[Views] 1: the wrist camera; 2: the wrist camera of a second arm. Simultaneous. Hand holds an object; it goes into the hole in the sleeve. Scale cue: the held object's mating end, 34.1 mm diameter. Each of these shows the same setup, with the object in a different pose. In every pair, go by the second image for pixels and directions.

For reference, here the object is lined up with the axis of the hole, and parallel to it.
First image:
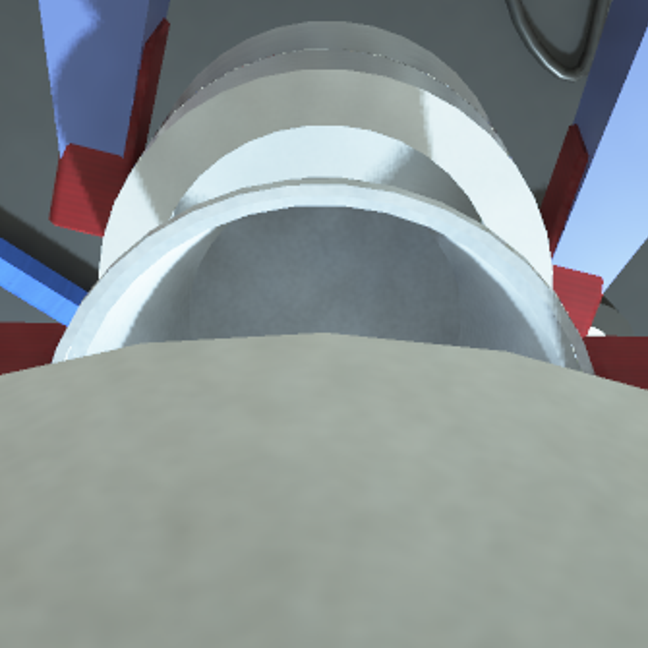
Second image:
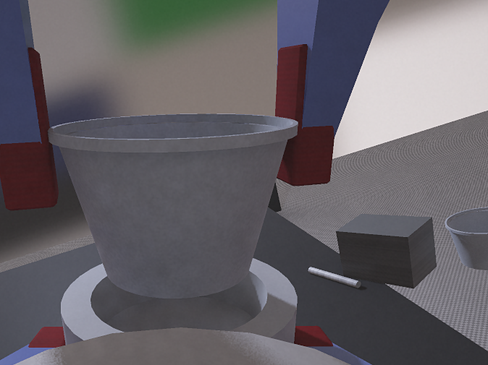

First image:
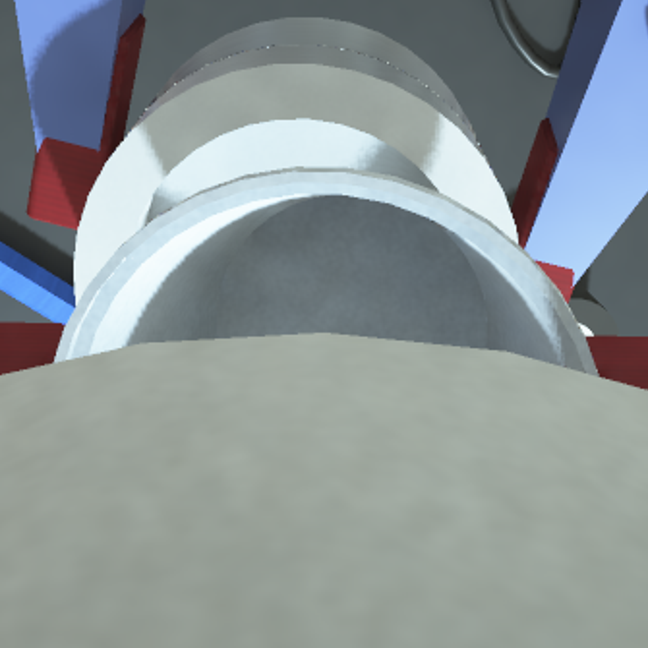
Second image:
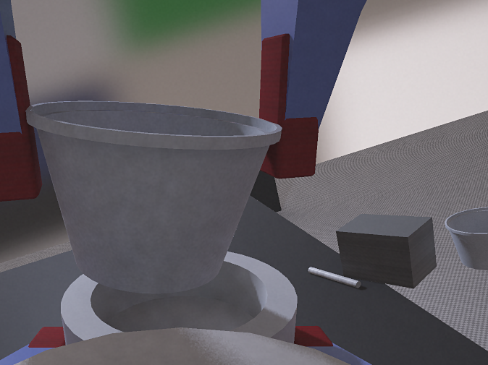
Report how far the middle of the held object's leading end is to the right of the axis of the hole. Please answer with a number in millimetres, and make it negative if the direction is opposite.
-6.7
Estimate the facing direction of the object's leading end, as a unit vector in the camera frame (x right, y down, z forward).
[-0.08, 0.92, 0.39]

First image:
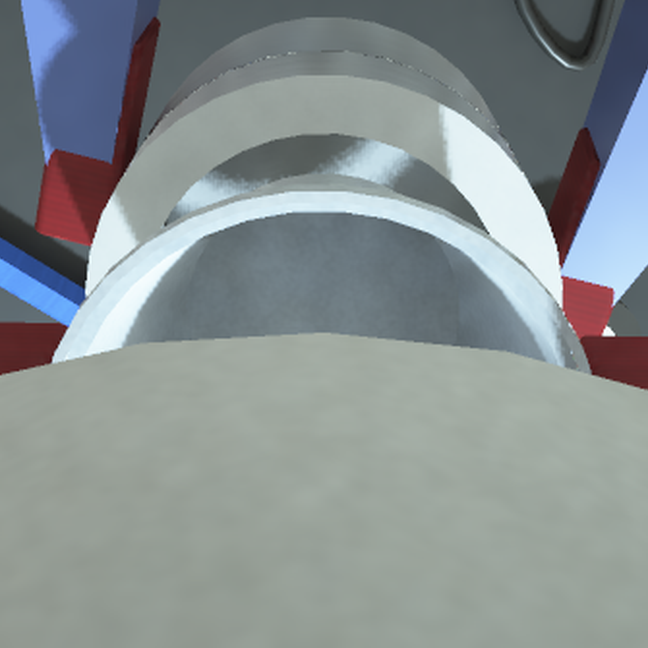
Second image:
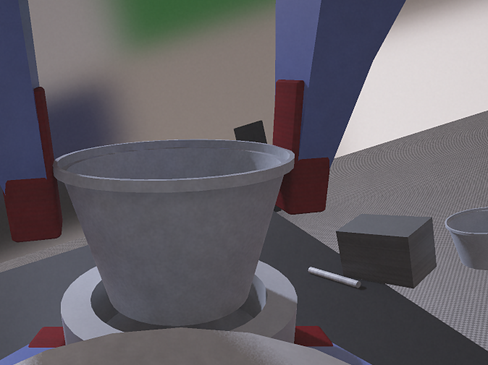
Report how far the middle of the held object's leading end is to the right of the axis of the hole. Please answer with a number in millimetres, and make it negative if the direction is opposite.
0.0
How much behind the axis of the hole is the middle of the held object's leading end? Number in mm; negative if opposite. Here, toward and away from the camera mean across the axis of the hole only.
0.2
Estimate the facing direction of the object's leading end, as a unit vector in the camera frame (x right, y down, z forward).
[0.03, 0.93, 0.36]

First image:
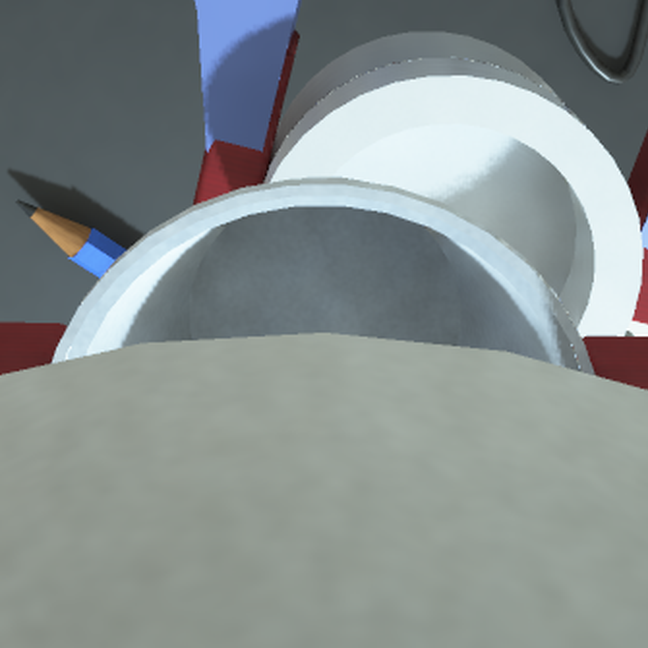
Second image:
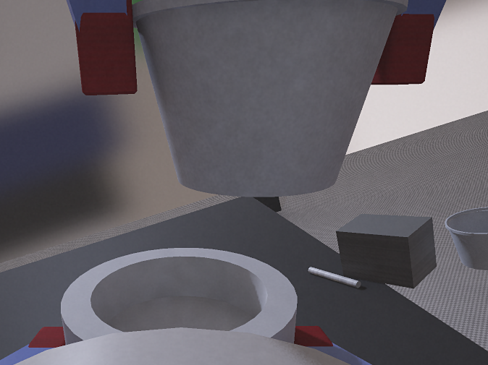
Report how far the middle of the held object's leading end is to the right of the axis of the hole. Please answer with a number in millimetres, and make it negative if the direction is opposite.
17.6
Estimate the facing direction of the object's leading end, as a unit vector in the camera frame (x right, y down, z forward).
[0.03, 0.93, 0.37]

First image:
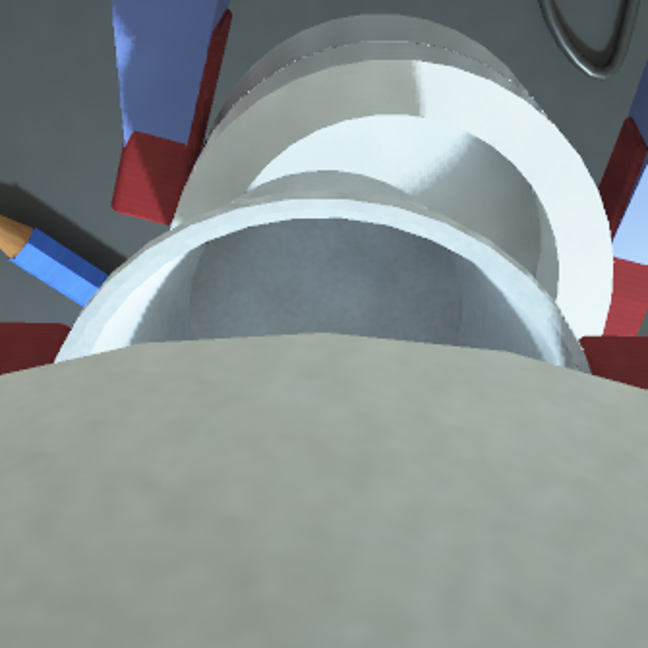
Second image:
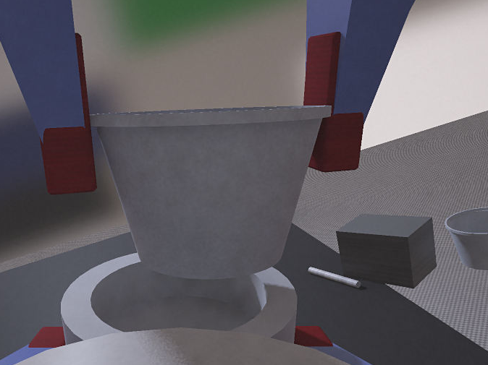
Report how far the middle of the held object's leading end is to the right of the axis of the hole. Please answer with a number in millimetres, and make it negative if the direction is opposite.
7.7
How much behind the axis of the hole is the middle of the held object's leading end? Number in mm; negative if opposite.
2.0
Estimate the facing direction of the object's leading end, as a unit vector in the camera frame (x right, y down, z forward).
[0.04, 0.95, 0.32]

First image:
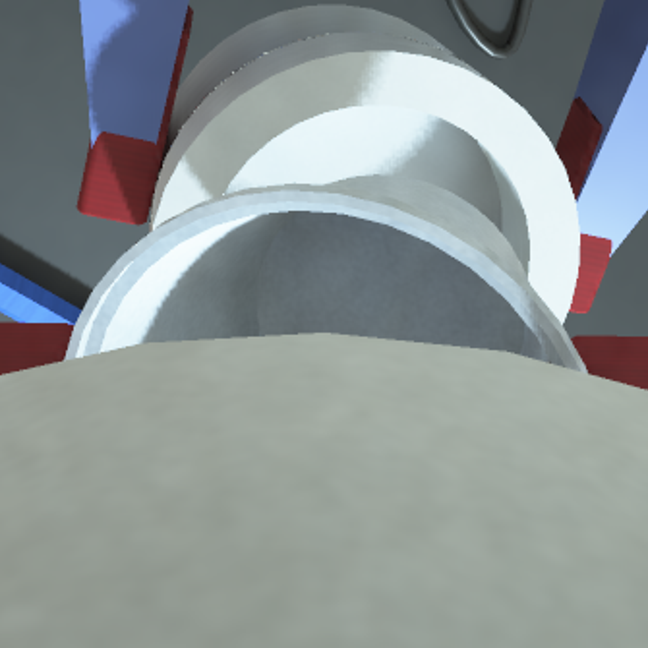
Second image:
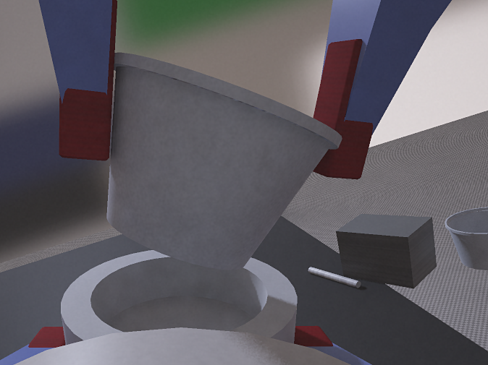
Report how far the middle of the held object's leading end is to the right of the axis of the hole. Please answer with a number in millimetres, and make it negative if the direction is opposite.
0.0
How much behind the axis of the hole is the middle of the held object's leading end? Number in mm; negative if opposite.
0.6
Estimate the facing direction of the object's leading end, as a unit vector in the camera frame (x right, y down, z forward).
[-0.33, 0.91, 0.24]
